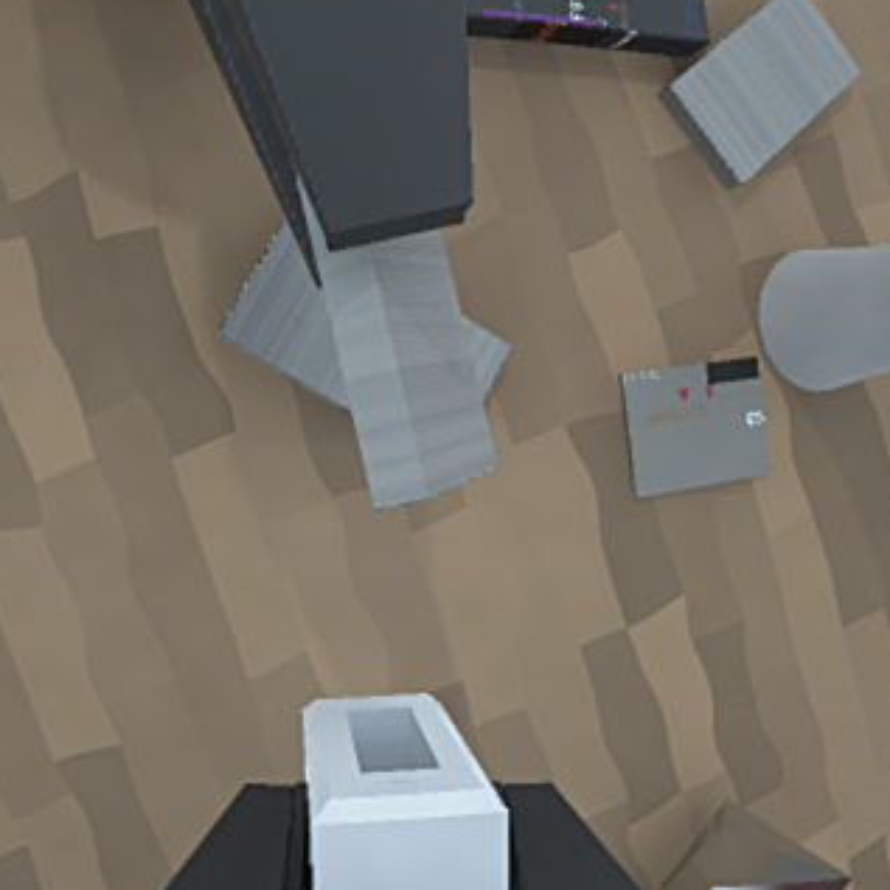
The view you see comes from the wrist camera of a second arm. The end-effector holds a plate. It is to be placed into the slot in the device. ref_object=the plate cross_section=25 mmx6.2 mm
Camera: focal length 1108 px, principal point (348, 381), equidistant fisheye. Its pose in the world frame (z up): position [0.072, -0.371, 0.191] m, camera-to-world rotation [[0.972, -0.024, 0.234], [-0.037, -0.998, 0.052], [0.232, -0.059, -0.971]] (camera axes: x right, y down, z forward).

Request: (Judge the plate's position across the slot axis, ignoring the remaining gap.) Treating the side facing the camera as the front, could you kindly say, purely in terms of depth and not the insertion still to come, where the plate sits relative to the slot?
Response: Behind it

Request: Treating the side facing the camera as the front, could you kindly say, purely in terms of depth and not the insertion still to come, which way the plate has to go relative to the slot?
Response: Toward the front

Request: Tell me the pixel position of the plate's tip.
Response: (441, 487)

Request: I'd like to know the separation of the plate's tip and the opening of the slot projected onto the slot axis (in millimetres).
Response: 26.7 mm

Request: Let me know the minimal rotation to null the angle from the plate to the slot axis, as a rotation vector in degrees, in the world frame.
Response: [2, 0, -11]

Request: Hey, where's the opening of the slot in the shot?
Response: (388, 736)

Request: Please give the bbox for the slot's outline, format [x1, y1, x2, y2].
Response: [344, 706, 441, 773]

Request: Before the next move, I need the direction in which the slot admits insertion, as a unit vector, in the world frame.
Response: [0.00, -1.00, 0.01]

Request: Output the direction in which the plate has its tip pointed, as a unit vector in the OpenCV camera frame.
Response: [0.23, 0.97, -0.04]

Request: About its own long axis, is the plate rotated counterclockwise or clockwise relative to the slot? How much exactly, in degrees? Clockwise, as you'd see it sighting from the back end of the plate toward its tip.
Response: Clockwise, 28 deg

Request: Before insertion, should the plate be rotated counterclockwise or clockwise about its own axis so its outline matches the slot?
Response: Counterclockwise

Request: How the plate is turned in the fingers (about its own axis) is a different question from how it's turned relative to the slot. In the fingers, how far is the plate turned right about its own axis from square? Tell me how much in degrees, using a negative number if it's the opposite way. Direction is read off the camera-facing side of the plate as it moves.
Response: -28

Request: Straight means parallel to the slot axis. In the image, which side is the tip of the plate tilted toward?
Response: Right

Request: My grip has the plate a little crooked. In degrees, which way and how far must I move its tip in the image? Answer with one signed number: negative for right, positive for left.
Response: 11°

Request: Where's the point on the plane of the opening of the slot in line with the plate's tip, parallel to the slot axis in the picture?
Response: (449, 716)

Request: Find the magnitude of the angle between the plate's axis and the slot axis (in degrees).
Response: 11 deg
